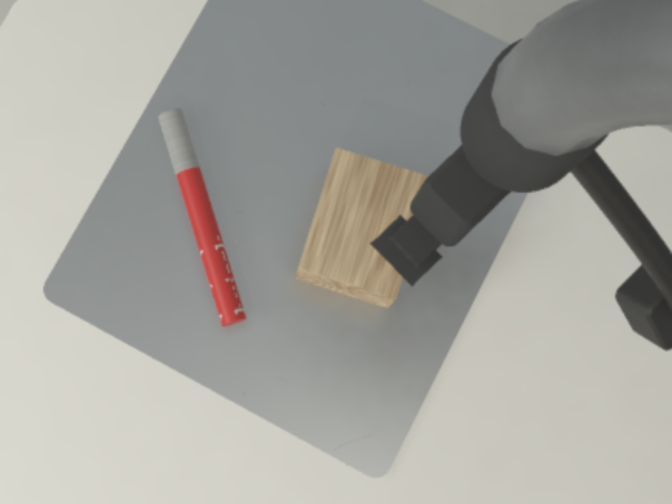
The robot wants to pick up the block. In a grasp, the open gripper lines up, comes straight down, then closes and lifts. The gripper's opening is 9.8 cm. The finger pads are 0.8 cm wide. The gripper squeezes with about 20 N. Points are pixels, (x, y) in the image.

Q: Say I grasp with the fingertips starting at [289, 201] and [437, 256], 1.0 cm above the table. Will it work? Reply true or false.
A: true
